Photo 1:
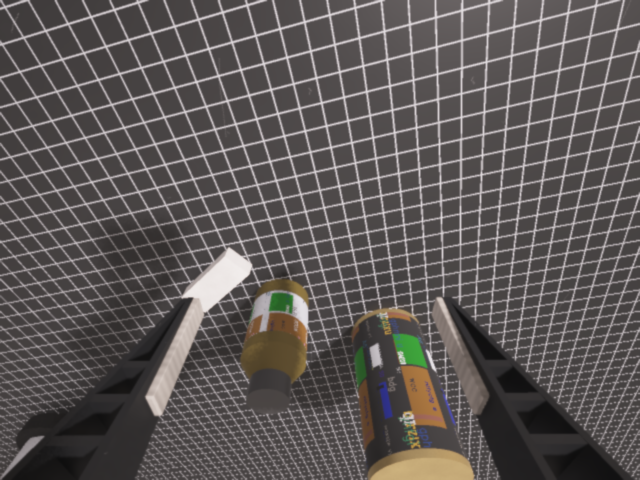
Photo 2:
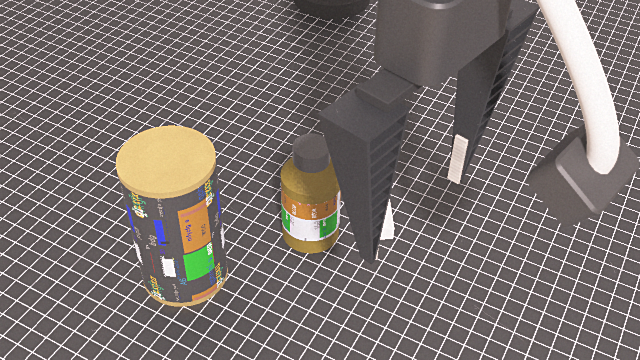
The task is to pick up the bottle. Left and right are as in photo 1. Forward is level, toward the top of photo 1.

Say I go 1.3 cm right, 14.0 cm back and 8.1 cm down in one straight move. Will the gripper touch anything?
Yes
